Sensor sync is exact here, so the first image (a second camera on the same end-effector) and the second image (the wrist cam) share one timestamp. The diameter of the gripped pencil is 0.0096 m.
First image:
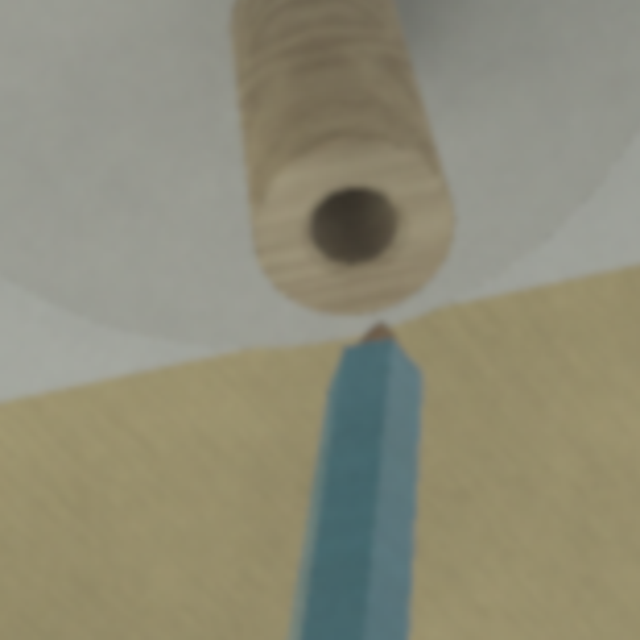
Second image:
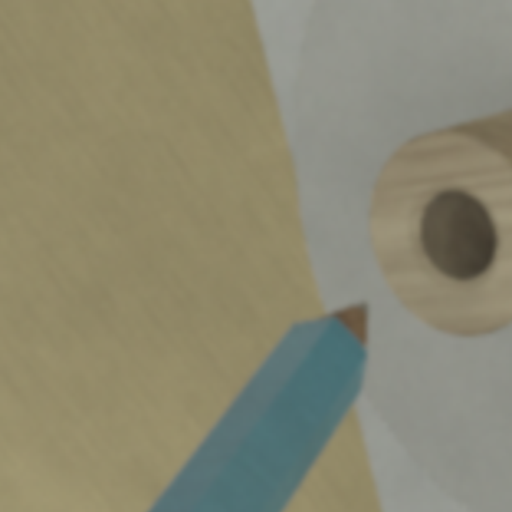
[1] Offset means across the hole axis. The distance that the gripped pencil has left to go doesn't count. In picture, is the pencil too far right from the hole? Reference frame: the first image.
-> Yes
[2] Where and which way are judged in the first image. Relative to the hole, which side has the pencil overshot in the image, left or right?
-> Right
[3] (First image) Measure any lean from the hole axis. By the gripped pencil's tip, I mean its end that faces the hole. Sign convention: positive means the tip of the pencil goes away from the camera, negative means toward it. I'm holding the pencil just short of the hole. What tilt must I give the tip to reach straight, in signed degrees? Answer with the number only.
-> -12
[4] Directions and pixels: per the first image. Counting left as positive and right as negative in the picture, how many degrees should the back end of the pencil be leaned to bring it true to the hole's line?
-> -7°
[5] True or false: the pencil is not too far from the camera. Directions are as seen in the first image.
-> True
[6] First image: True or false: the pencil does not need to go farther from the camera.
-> False
